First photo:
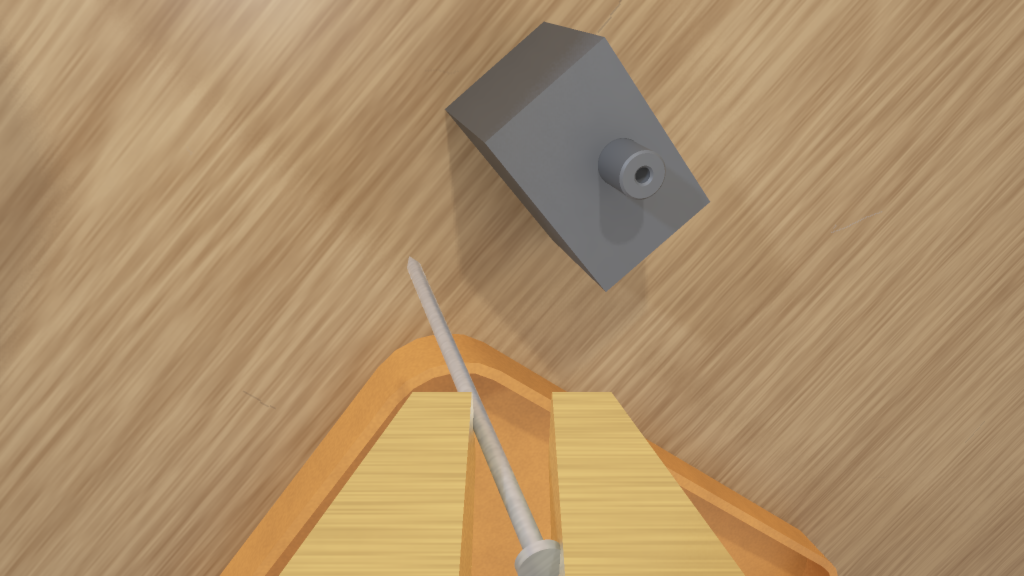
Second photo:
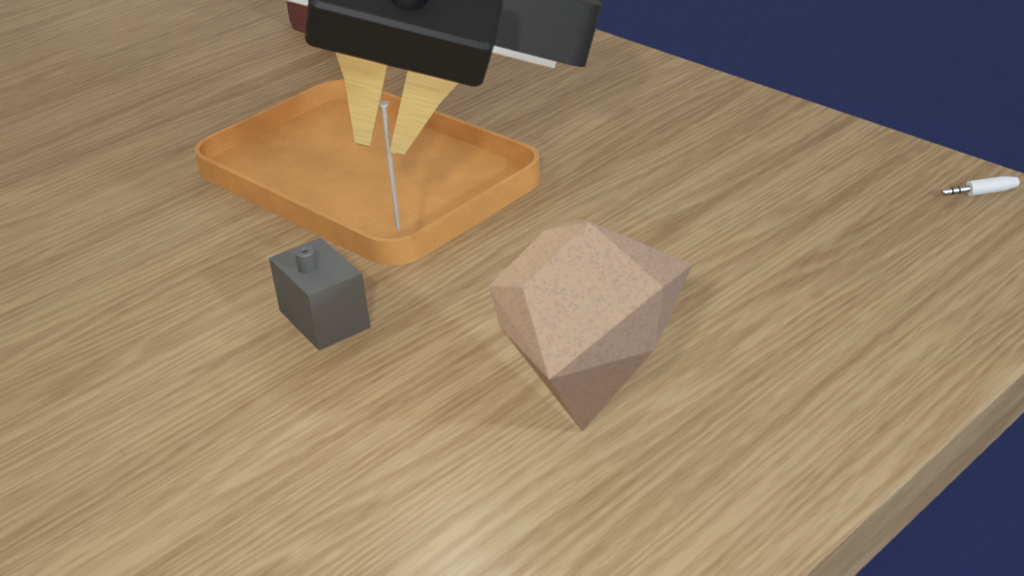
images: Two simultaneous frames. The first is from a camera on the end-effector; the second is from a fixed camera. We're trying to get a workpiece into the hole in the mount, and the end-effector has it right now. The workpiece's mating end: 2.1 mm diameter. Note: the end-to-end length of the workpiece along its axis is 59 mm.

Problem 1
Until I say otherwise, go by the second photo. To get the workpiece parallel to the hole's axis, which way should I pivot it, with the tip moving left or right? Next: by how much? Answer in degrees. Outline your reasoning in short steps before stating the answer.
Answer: Tip at [398, 232]
50 mm back along its center line: [385, 123]
If it were straight, that would be at [384, 128]
The difference has a component of 2.4 px right
At about 2.45 px/mm, that's 2.4 / 2.45 = 1.0 mm
Its back end leans asin(1.0 / 50) = 1° that way, so its tip points left
Final answer: 1 deg right
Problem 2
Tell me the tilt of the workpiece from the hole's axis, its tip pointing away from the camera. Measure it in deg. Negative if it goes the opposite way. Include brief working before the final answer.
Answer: Tip at [398, 232]
50 mm back along its center line: [385, 123]
If it were straight, that would be at [384, 128]
The difference has a component of 5.8 px away from the camera
At about 1.11 px/mm, that's 5.8 / 1.11 = 5.2 mm
Its back end leans asin(5.2 / 50) = 6° that way, so its tip points towards the camera
Final answer: -6
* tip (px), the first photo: [409, 257]
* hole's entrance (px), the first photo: [643, 176]
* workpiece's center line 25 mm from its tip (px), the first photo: [449, 349]
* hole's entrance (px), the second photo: [304, 250]
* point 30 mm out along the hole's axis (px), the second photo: [293, 189]
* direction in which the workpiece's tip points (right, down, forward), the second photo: [0.06, 0.88, 0.47]
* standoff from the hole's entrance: 2.2 mm
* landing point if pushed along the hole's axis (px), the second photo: [399, 237]
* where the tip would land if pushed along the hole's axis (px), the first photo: [407, 252]
